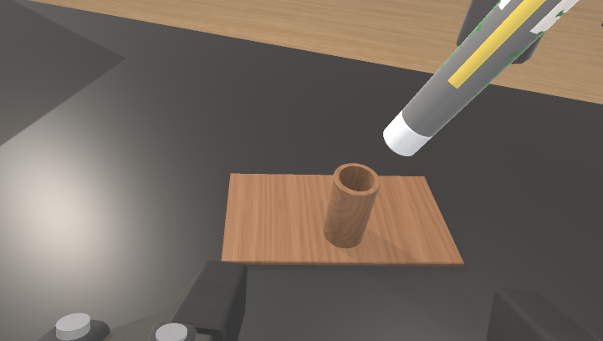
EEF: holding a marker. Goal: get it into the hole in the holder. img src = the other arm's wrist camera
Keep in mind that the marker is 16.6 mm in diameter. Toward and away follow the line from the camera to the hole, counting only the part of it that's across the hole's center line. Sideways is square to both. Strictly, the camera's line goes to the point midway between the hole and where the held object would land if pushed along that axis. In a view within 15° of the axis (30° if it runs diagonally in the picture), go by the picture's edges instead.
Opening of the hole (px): (356, 178)
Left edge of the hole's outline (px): (339, 173)
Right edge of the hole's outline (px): (374, 183)
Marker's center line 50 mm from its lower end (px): (484, 54)
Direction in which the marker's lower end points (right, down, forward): [-0.34, 0.57, 0.75]
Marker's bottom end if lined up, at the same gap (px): (365, 146)
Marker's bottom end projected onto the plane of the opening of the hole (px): (387, 174)
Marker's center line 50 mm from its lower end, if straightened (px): (435, 33)

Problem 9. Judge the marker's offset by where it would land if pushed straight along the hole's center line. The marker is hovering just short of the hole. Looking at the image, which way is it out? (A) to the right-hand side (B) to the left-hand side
A

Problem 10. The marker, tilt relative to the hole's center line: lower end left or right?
Left

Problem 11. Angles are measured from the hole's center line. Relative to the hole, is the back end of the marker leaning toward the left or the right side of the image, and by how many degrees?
Toward the right side, 20 degrees

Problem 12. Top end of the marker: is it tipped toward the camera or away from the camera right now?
toward

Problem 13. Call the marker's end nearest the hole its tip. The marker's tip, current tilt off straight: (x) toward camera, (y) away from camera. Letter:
y

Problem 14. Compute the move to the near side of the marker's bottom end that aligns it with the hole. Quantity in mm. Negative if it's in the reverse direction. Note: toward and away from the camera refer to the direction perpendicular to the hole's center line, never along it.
8.9

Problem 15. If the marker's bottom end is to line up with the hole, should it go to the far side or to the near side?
Near side
